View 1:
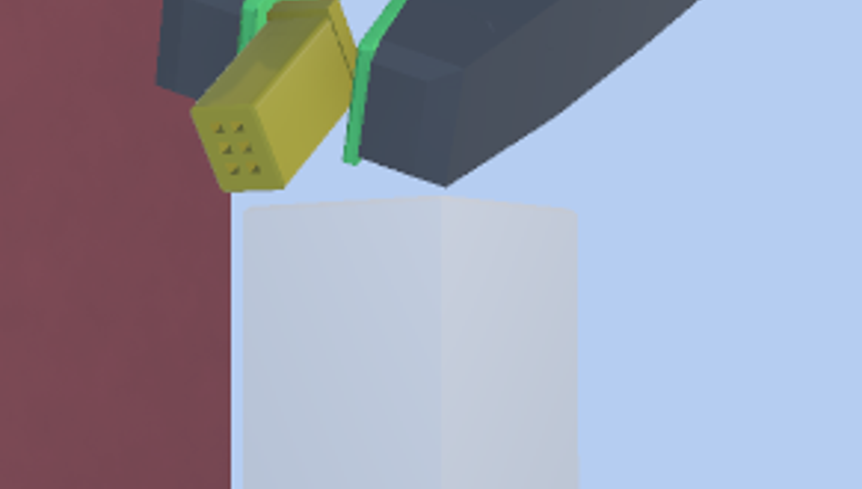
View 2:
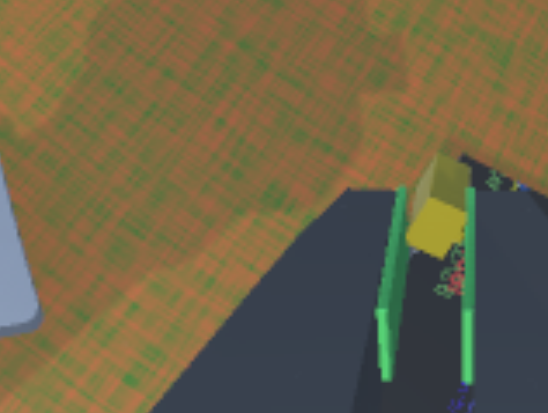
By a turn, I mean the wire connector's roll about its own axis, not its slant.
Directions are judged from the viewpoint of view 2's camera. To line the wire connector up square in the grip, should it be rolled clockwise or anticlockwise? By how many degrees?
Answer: 27 degrees anticlockwise

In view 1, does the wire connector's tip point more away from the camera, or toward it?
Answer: Toward

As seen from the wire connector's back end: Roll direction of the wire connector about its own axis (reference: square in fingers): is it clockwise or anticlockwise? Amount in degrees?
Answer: 27 degrees clockwise
